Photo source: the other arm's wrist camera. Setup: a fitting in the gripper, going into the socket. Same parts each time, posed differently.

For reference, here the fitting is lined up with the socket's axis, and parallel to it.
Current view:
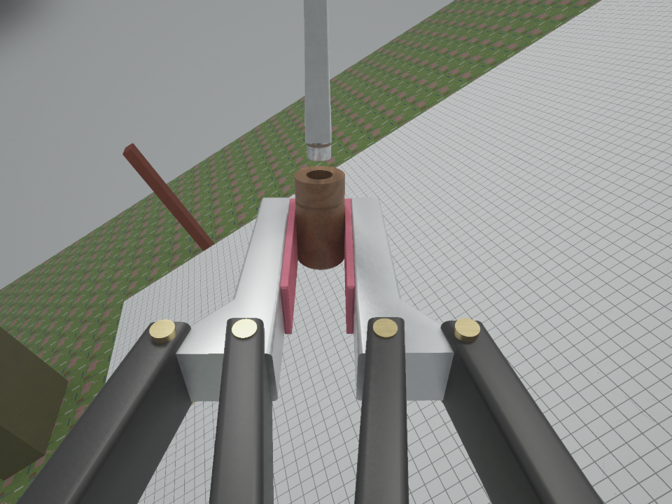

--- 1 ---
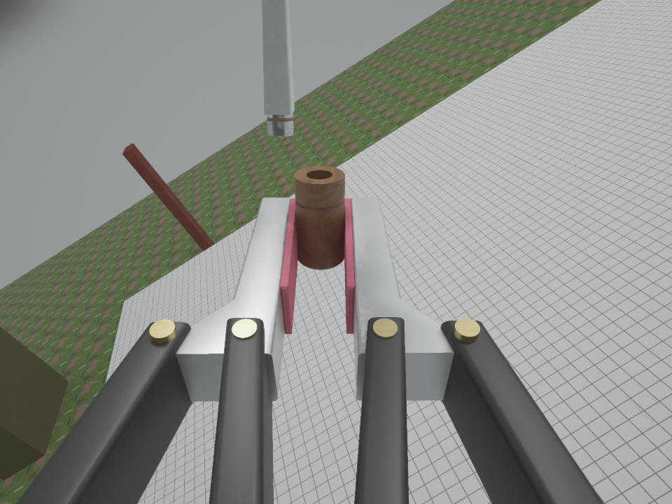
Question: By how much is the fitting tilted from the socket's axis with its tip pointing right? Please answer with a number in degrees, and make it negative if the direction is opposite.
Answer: -1.0
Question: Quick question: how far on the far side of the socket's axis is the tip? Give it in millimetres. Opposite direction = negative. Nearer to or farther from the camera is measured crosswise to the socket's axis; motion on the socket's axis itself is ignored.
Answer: -2.2
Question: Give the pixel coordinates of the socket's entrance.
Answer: (319, 174)
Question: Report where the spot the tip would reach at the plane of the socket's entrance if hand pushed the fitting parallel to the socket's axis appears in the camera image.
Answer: (283, 178)

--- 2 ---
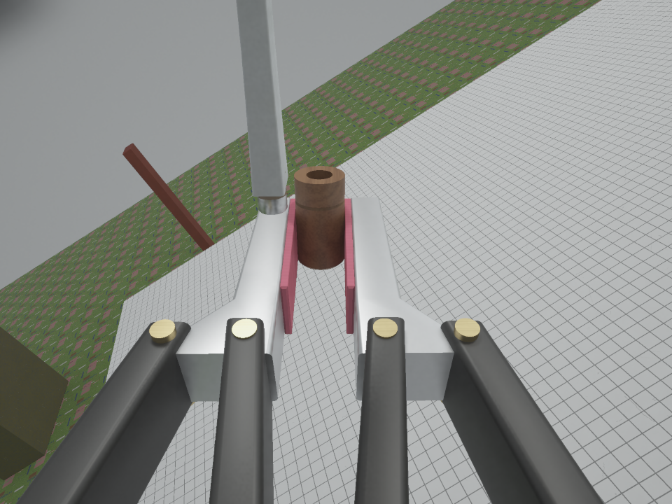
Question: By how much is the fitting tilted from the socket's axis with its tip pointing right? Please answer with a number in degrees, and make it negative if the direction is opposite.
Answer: +0.8
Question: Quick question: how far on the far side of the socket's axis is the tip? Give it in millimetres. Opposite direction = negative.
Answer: -23.7
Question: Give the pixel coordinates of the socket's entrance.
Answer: (319, 174)
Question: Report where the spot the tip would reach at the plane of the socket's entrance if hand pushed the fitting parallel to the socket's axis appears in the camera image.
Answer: (273, 218)

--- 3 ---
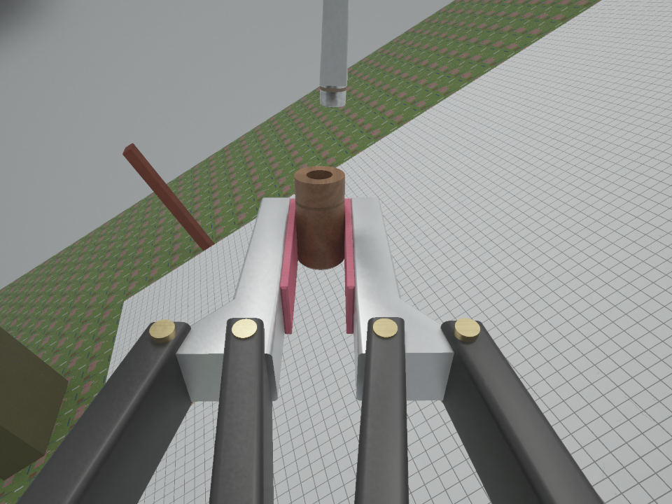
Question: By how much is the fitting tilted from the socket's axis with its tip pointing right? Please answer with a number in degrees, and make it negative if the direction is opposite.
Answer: -2.2
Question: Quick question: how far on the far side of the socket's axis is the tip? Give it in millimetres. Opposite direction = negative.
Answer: -0.8
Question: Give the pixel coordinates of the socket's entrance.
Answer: (319, 174)
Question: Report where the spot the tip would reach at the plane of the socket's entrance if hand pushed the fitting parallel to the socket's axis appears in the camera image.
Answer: (333, 175)

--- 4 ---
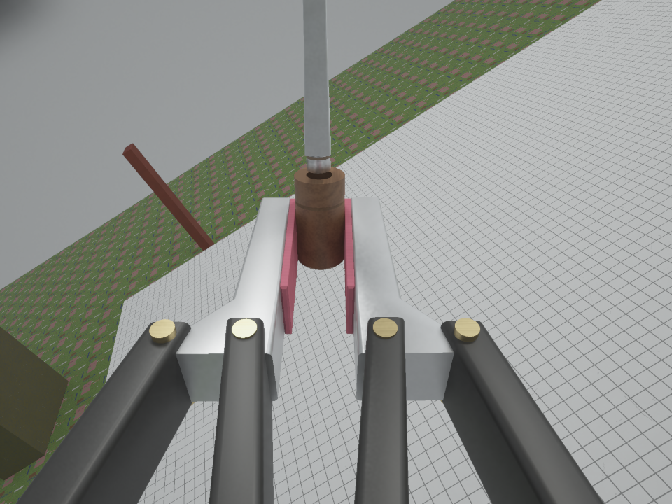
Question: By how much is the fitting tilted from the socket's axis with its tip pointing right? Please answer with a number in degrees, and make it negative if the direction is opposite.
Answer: 0.0
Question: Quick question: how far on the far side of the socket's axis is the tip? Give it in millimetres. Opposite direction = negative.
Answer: +0.1
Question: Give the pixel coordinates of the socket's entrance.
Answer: (319, 174)
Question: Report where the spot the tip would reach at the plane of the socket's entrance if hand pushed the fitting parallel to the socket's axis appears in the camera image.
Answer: (318, 174)
